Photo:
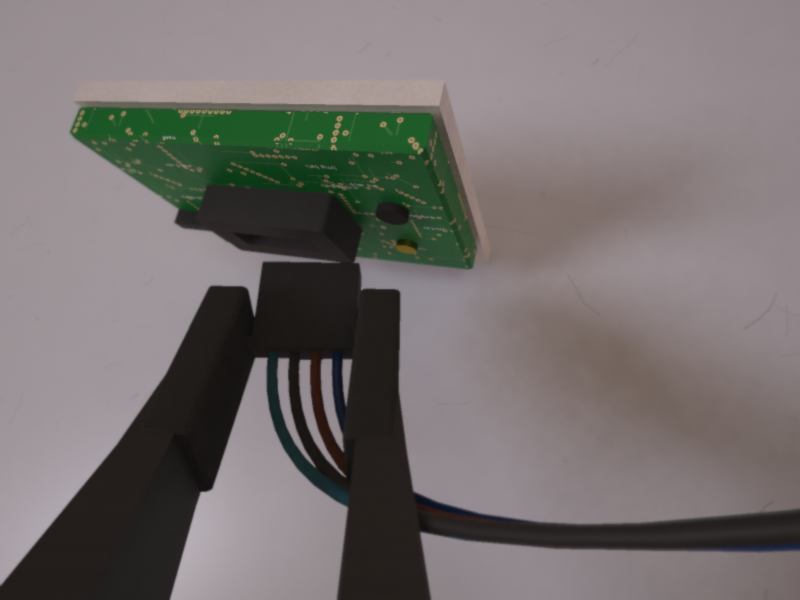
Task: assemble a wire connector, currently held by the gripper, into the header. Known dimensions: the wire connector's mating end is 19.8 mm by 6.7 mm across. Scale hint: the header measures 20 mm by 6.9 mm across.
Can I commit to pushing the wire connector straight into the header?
No. Swing the wire connector's back end 8 degrees left and 13 degrees away from the camera, pivoting on its leading end. Twist it 15 degrees counterclockwise, as seen from its back end. Shift the wire connector 9.0 mm left and 10.1 mm away from the camera. Then guide it straight in.
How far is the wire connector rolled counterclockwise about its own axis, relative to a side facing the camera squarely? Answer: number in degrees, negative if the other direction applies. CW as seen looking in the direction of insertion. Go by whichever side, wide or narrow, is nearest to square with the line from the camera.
11
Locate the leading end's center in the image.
(313,268)
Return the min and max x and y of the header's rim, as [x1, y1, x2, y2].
[231, 232, 322, 252]
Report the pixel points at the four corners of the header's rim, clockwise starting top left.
(231,232), (309,240), (322,252), (247,244)
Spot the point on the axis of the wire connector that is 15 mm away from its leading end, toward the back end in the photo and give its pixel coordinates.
(307,336)
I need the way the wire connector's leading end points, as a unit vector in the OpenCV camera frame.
[0.02, -0.91, 0.41]
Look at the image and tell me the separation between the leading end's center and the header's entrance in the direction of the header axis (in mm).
6.4 mm
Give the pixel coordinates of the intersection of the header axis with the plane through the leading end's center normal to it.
(269,268)
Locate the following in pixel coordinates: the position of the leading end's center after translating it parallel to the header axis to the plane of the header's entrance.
(321,240)
